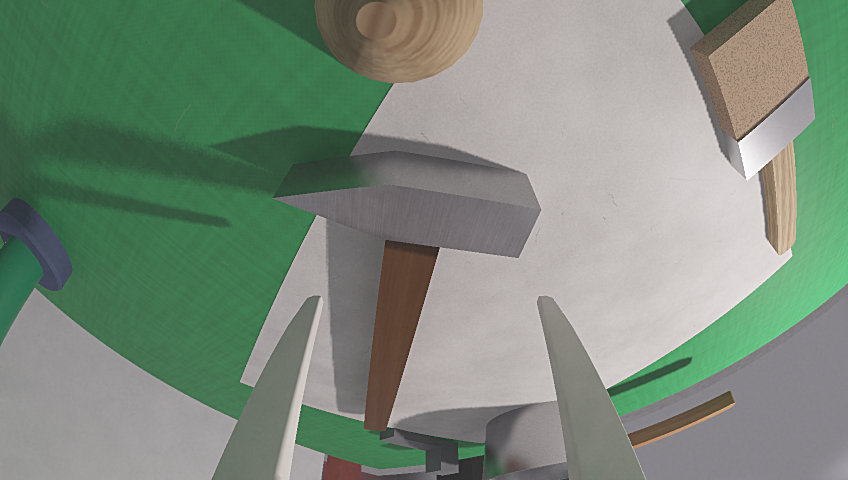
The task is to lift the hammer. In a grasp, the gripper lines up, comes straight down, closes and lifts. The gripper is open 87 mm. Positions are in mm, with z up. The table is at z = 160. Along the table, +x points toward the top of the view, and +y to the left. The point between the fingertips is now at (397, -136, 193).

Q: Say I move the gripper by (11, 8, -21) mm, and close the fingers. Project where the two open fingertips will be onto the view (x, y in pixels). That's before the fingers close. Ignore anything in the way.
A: (310, 243) and (515, 243)

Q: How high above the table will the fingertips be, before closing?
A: 12 mm

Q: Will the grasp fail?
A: No
